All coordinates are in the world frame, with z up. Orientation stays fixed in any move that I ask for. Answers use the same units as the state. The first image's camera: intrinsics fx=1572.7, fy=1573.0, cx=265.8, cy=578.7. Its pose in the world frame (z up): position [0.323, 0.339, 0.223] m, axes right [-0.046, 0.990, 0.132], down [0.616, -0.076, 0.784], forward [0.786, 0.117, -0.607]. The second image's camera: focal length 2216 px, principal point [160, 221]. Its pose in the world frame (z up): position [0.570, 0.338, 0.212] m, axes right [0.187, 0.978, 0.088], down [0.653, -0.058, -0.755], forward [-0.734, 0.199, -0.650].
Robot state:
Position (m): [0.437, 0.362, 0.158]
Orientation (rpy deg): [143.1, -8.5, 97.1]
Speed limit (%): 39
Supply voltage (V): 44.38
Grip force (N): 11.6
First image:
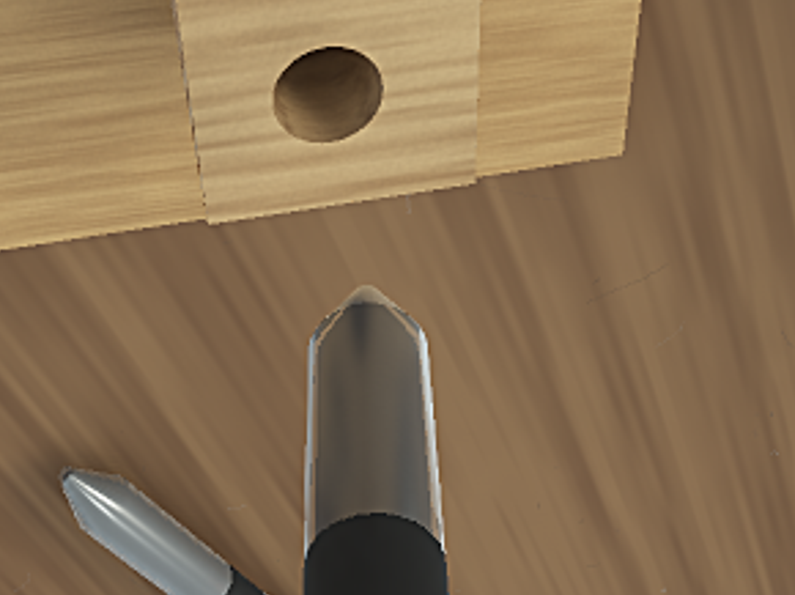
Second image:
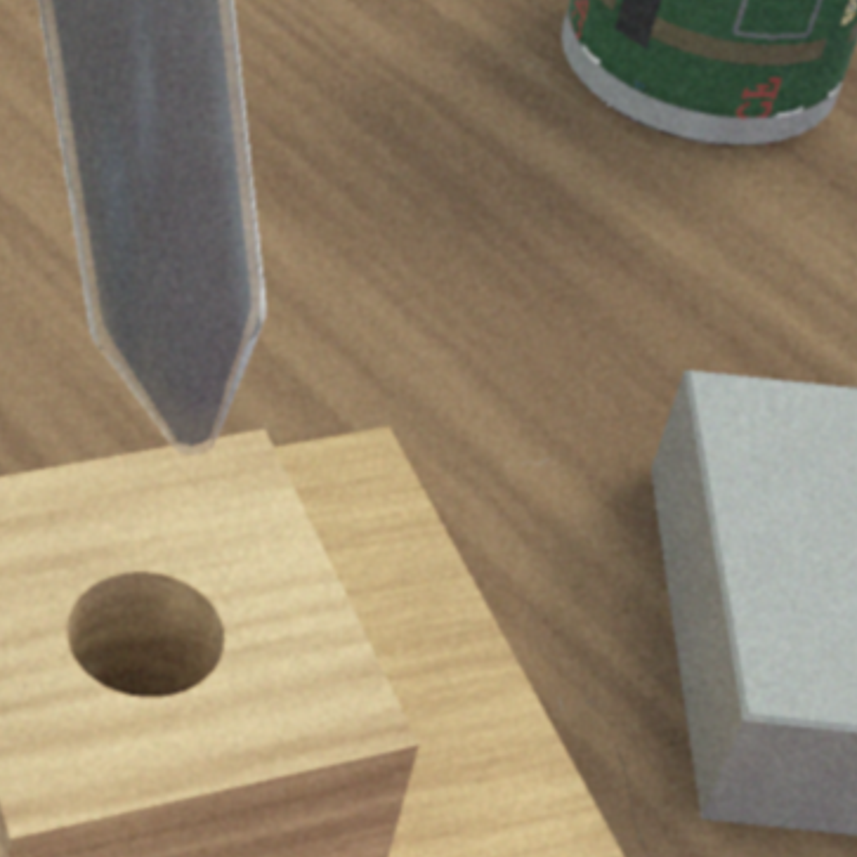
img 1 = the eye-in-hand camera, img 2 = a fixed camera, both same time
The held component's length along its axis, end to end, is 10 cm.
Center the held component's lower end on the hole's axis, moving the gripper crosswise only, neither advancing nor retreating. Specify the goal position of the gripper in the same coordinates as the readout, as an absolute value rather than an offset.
[0.431, 0.362, 0.158]
